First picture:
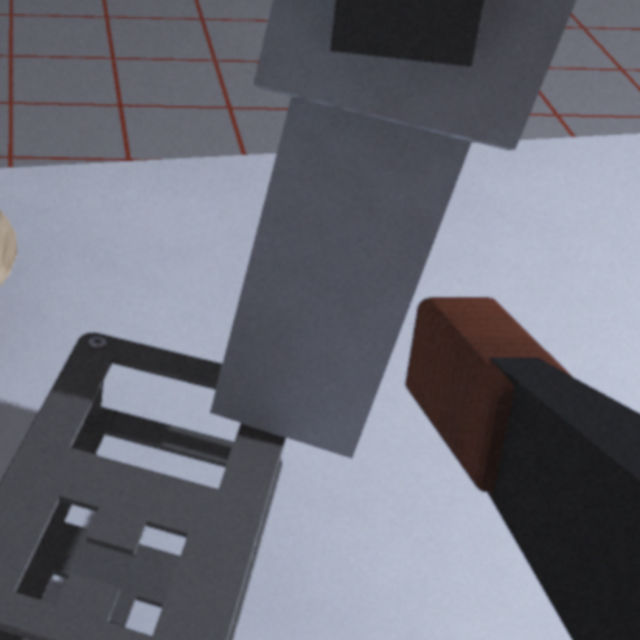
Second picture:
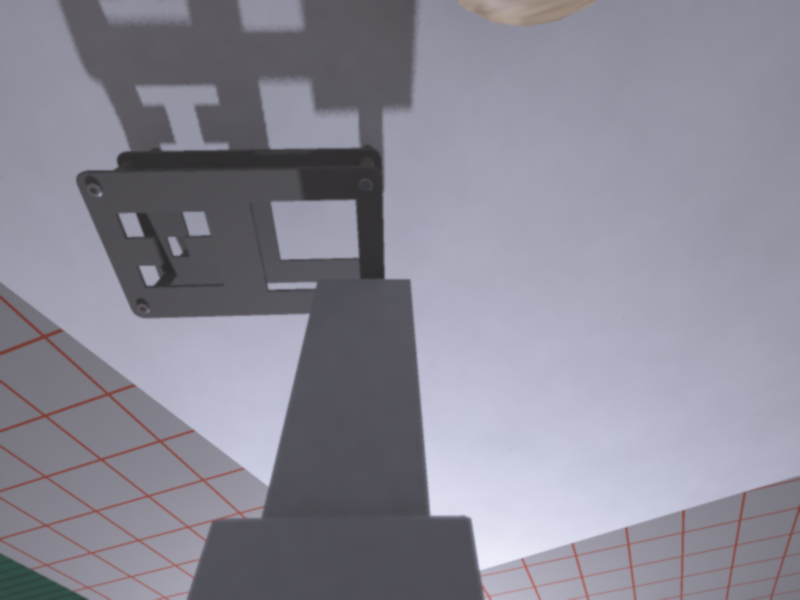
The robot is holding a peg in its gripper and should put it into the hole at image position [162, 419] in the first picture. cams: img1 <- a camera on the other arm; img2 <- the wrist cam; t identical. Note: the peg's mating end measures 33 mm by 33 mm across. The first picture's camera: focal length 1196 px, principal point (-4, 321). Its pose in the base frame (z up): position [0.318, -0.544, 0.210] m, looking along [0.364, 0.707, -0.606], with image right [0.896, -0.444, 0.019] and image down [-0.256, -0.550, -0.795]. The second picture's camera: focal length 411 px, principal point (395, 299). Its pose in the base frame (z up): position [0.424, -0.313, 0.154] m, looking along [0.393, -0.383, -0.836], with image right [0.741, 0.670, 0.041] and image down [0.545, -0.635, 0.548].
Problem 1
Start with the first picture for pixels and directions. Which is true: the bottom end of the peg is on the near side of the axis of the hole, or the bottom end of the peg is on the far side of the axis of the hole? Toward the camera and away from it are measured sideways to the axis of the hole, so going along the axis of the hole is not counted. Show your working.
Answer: The first picture: tip at (293, 390), hole at (162, 419)
The second picture: tip at (365, 314), hole at (308, 248)
Let g be the gap along the axis, d the offset away from the first picture's camera, and s the offset to the right in the first picture
s ≈ 28.7 mm
In the first picture it looks 11.2 mm out along the axis: 0.75 g + 0.66 d - 0.04 s = 11.2
In the second picture it looks 27.2 mm across the axis (right is positive): 0.89 d + 0.46 s = 27.2
Solving: g = 2.6 mm, d = 15.7 mm
Answer: Far side

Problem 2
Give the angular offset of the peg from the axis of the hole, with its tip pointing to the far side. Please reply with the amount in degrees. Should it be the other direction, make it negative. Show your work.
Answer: Tip at (293, 390)
50 mm back along its center line: (348, 217)
If it were straight, that would be at (334, 211)
The difference has a component of 3.6 px to the near side
At about 2.44 px/mm, that's 3.6 / 2.44 = 1.5 mm
Its tail end leans asin(1.5 / 50) = 2° that way, so its tip points to the far side
Answer: 2

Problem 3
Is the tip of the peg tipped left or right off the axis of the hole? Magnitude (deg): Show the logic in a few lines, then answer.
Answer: Tip at (293, 390)
50 mm back along its center line: (348, 217)
If it were straight, that would be at (334, 211)
The difference has a component of 15.3 px right
At about 4.9 px/mm, that's 15.3 / 4.9 = 3.1 mm
Its tail end leans asin(3.1 / 50) = 4° that way, so its tip points left
Answer: 4 degrees left

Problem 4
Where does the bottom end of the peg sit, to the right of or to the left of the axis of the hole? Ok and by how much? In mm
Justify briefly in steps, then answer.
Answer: Tip at (293, 390), hole at (162, 419)
Gap along the axis ≈ 2.8 mm
Pushed straight in, it lands at (291, 399)
Its miss has a component of 124.2 px right
Scale that way ≈ 4.33 px/mm
Offset = 124.2 / 4.33 = 28.7 mm
Answer: 28.7 mm right
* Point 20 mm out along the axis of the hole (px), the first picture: (171, 352)
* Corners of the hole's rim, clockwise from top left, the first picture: (112, 358), (250, 393), (218, 488), (68, 447)
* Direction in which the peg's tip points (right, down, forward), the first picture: [-0.07, 0.77, 0.64]
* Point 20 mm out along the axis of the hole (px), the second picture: (300, 277)
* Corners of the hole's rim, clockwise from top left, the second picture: (249, 202), (355, 200), (360, 289), (267, 291)
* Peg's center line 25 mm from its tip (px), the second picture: (362, 362)
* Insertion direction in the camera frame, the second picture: [-0.04, -0.55, 0.84]
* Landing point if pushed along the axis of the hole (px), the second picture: (365, 310)

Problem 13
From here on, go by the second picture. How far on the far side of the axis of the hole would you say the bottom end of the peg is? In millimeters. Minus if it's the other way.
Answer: 22.6

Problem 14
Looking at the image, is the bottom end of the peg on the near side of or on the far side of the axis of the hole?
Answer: Far side
